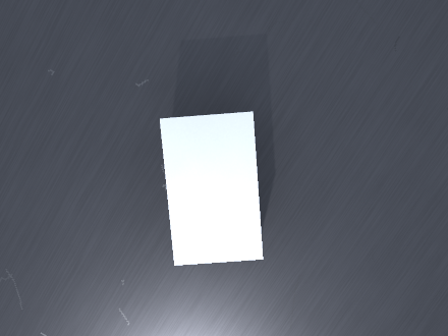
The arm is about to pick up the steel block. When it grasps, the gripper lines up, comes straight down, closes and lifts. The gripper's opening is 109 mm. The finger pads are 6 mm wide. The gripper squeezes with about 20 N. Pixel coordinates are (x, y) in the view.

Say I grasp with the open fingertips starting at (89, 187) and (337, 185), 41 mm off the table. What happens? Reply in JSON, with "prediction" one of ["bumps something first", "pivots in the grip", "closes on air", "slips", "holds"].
{"prediction": "holds"}
